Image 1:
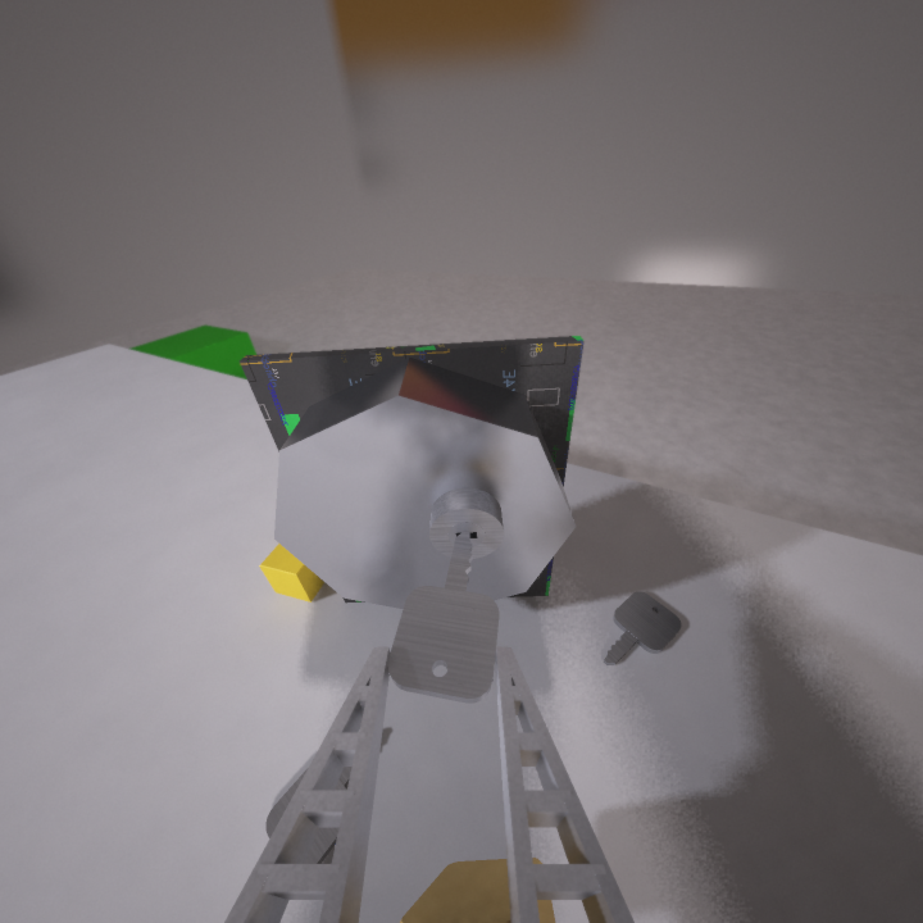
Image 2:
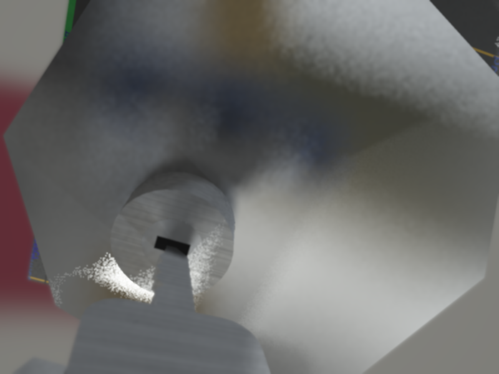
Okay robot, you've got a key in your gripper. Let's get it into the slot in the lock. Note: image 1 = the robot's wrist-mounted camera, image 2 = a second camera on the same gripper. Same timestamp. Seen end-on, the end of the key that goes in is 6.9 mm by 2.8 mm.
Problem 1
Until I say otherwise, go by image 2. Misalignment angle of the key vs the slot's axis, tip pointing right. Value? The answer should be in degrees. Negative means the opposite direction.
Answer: -10
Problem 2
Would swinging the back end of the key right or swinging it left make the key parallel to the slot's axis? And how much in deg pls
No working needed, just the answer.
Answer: left, 10 deg
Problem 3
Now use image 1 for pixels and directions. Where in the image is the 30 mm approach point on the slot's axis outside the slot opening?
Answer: (467, 616)
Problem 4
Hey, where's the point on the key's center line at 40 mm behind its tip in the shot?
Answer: (443, 655)
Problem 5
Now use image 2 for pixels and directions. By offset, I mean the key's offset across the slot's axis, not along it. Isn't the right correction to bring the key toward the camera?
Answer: Yes
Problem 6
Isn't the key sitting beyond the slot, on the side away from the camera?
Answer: Yes
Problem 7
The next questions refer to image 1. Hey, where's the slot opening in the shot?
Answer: (466, 535)
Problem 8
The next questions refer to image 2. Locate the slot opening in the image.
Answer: (172, 246)
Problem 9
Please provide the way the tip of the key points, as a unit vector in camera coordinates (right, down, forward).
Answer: [-0.19, -0.34, 0.92]
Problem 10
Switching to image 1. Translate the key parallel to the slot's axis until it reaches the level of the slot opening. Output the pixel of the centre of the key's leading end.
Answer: (467, 533)
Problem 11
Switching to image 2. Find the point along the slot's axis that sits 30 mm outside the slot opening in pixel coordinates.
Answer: (137, 354)
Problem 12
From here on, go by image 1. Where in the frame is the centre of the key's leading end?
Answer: (467, 534)
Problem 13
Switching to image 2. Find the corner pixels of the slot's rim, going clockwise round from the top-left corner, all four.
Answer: (157, 235), (190, 244), (187, 257), (153, 247)
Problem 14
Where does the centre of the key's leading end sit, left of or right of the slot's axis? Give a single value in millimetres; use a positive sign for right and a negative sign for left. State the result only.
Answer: -0.2
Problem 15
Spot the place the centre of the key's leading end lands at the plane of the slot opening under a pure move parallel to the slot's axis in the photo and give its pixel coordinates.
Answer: (169, 251)
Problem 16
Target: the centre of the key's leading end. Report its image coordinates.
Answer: (169, 252)
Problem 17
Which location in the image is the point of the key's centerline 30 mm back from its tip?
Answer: (174, 354)
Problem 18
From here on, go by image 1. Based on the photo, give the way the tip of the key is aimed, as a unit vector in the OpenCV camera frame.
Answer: [0.17, -0.67, 0.72]
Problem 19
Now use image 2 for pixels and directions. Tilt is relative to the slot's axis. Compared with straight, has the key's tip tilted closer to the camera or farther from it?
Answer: Farther from the camera.
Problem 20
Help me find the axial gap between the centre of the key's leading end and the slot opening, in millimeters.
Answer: 0.5 mm
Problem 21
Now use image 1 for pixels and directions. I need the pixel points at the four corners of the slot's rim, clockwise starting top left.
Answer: (455, 532), (476, 532), (477, 538), (456, 539)
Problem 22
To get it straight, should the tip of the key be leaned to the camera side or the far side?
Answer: Lean it 6° to the far side.
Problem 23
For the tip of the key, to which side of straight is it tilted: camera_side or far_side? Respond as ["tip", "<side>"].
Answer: ["tip", "camera_side"]
